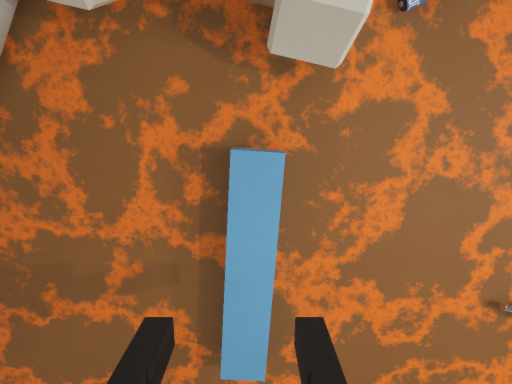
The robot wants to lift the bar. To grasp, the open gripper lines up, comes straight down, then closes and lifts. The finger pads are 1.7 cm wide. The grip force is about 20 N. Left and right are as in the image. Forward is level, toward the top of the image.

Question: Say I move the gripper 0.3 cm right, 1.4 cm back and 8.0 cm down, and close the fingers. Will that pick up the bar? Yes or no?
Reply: Yes

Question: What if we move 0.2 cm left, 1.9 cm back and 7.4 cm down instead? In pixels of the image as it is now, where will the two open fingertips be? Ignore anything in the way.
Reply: (200, 284) and (278, 284)

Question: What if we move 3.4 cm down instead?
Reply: (189, 291) and (287, 292)

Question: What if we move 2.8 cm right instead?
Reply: (227, 330) and (348, 330)

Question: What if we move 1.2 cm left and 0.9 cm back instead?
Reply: (151, 346) and (270, 346)
